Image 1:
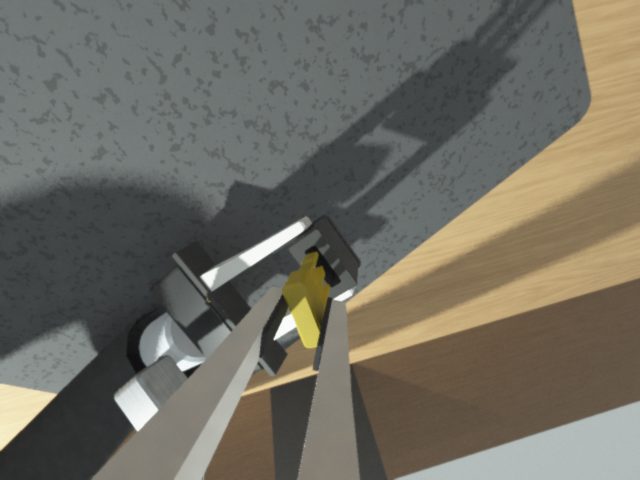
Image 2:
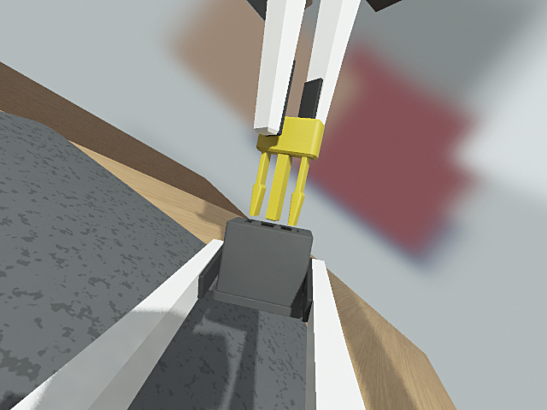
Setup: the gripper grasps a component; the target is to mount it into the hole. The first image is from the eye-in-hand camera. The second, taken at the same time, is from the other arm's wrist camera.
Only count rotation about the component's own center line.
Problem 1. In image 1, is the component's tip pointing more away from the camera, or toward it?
away

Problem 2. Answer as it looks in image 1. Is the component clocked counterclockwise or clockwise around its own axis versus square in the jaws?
counterclockwise
